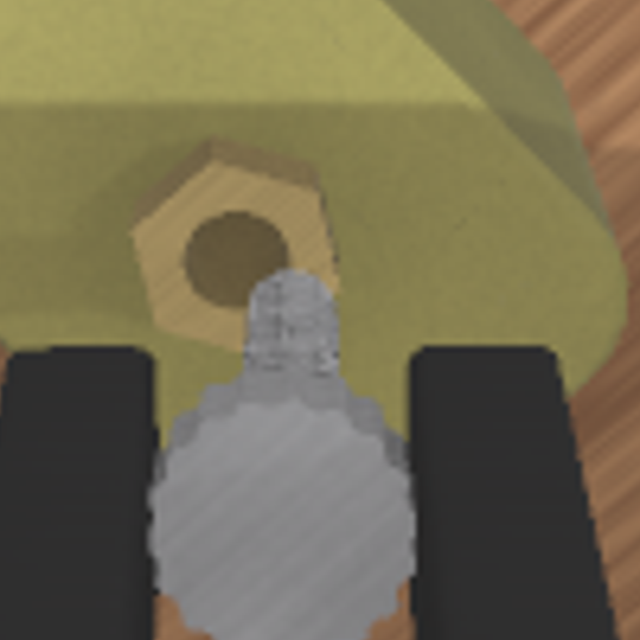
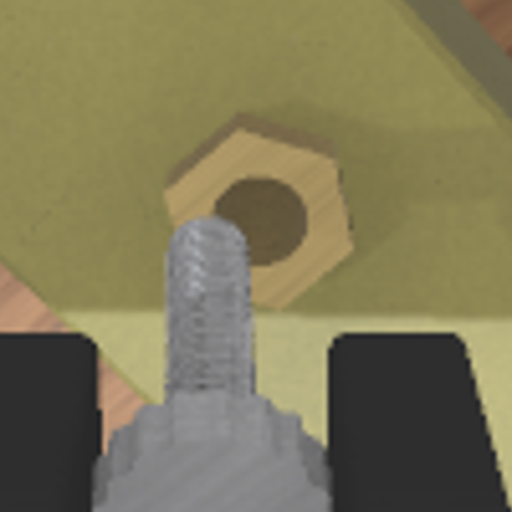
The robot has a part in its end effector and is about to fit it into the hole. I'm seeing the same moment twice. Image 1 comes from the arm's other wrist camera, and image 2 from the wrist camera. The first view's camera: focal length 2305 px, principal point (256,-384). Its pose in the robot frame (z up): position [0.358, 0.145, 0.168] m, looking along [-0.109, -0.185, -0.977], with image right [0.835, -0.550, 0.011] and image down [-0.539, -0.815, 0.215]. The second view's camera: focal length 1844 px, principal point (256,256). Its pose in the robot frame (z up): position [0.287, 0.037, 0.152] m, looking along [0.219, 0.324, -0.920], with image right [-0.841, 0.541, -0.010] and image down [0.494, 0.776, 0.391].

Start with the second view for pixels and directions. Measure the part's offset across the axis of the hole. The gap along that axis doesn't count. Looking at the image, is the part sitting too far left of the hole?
Yes
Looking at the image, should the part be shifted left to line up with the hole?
No
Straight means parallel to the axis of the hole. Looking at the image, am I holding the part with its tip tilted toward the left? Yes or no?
Yes
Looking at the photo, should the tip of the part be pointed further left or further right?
It should be pointed further right.
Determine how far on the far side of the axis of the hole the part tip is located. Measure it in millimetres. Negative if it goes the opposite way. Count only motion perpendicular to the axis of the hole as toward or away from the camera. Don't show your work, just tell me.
-0.2
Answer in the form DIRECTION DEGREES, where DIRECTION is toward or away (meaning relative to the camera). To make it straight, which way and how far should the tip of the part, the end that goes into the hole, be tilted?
away 9
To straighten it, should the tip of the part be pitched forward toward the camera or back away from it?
The tip should be pitched back away from the camera.
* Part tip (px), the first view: (292,312)
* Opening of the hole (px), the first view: (236,260)
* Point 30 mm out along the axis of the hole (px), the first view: (237,521)
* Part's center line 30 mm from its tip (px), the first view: (283,518)
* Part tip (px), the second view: (208,249)
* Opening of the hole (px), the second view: (259,221)
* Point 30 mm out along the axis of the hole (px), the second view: (255,406)
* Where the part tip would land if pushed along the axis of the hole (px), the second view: (210,216)
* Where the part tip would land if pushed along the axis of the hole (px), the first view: (290,264)
